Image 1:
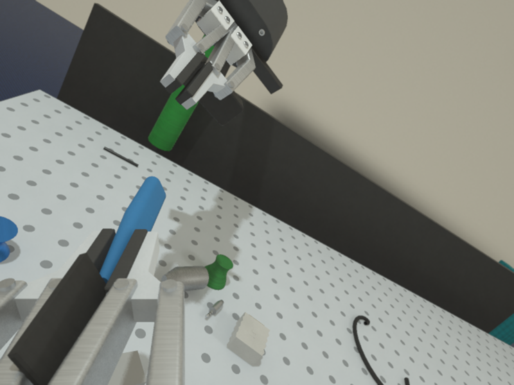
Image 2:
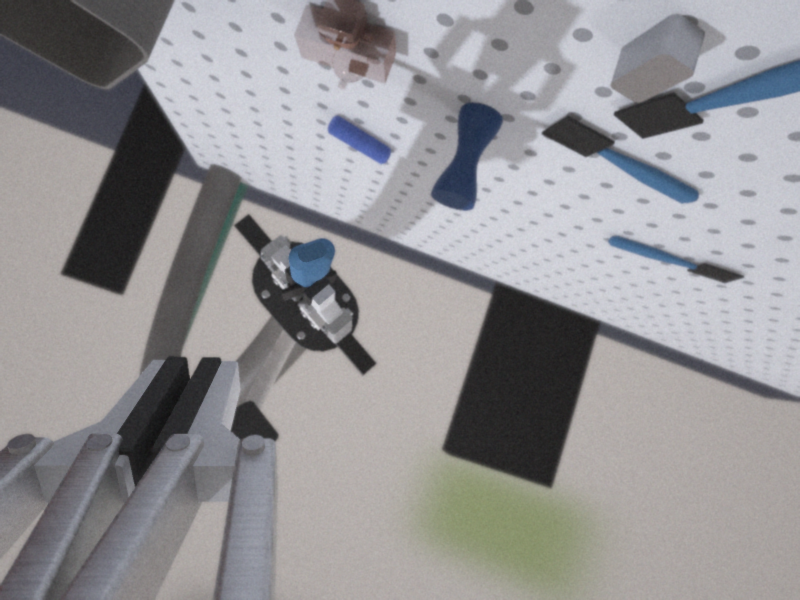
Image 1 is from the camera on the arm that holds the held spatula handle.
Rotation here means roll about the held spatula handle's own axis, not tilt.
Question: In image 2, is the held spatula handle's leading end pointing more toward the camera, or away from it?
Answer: Toward
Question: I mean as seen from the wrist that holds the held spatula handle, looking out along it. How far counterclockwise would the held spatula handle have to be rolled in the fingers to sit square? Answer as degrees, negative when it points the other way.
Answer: -20
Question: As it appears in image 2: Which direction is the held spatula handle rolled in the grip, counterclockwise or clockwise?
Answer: Clockwise
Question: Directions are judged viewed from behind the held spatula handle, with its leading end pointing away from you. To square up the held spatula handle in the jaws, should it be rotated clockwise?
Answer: Yes
